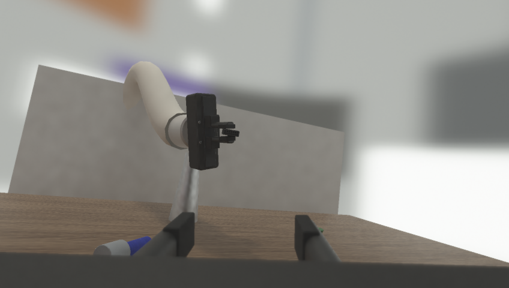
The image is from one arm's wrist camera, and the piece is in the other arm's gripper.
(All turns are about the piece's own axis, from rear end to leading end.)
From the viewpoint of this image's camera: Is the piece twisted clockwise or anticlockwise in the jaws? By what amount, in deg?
11 degrees clockwise
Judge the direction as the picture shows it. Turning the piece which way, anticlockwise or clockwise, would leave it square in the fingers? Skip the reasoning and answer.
Anticlockwise
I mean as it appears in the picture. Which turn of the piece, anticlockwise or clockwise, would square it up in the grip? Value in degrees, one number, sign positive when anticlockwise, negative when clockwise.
11
